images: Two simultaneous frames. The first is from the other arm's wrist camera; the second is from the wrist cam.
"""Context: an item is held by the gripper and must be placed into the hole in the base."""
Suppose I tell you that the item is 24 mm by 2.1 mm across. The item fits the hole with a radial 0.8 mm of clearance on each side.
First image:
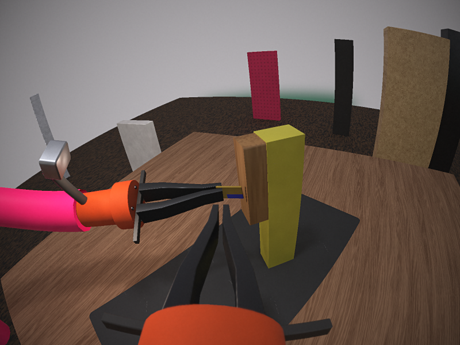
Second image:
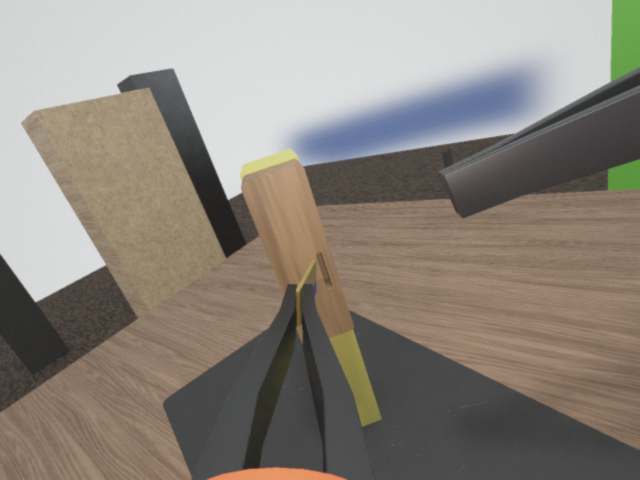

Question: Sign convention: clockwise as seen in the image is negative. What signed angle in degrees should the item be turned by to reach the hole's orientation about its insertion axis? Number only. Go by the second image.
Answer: 17
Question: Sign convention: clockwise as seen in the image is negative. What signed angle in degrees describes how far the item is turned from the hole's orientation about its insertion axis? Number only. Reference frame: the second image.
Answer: -17
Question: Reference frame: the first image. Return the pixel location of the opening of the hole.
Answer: (245, 195)
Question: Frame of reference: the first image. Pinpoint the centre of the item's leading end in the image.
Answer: (242, 192)
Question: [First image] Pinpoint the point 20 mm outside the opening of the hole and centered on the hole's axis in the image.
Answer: (230, 199)
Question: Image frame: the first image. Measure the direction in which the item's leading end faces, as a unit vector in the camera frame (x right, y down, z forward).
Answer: [0.98, -0.01, -0.21]
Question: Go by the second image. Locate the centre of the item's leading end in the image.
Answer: (314, 276)
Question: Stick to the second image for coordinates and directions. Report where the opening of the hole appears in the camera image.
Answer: (324, 271)
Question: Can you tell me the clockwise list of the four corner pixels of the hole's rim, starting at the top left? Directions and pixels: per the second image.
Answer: (315, 254), (321, 252), (332, 287), (327, 289)
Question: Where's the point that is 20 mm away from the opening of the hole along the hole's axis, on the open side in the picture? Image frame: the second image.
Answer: (331, 286)
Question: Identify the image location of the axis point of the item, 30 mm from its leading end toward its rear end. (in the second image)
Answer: (299, 306)
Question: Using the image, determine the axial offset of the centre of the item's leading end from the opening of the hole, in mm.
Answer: 2 mm
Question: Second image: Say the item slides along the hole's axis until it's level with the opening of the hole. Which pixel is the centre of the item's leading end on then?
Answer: (314, 274)
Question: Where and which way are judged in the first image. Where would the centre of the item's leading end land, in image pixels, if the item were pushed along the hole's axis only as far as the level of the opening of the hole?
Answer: (244, 192)
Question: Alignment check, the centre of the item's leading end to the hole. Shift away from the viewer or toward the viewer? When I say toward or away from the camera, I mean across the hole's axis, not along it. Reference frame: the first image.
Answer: toward
